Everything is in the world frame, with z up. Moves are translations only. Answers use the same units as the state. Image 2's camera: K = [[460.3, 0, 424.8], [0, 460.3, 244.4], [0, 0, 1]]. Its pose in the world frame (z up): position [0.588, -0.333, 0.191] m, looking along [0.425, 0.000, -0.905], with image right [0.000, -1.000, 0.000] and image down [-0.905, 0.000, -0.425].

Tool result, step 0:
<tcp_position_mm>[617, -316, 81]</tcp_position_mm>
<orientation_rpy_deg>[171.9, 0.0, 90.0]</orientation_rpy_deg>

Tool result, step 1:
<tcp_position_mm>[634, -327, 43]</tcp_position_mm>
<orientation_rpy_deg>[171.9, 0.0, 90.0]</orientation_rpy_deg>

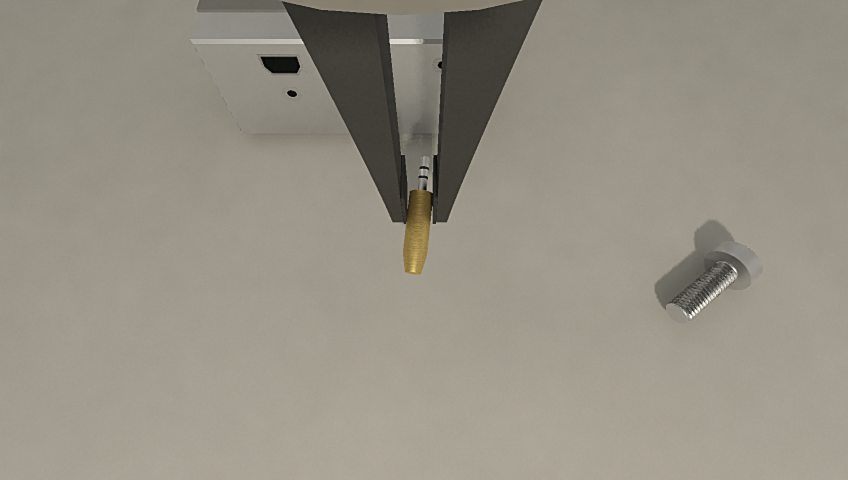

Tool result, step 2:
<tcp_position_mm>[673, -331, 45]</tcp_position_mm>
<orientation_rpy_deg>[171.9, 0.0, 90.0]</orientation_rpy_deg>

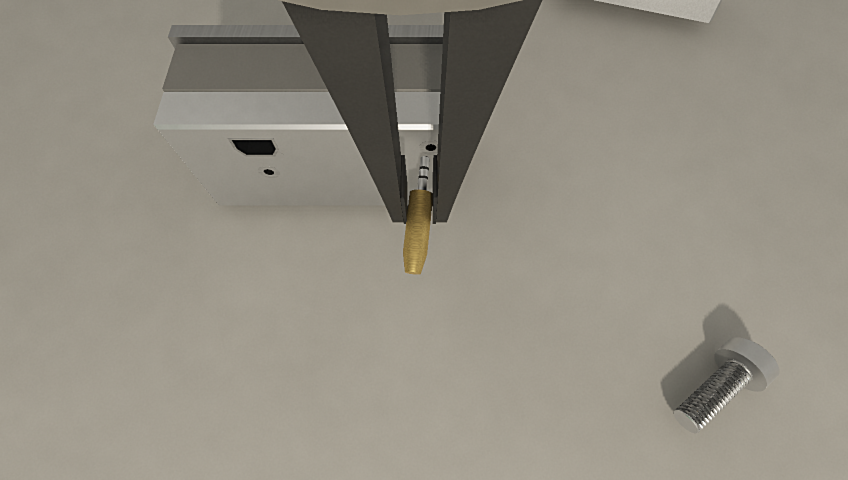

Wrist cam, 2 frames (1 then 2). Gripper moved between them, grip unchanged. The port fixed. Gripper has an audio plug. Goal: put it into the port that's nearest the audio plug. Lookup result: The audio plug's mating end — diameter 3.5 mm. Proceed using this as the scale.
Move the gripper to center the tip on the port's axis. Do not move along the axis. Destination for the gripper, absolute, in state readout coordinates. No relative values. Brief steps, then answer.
Now at [673, -331, 45]
Move by [0, -2, 1]
x: 673 + 0 = 673
y: -331 - 2 = -333
z: 45 + 1 = 46
Answer: [673, -333, 46]
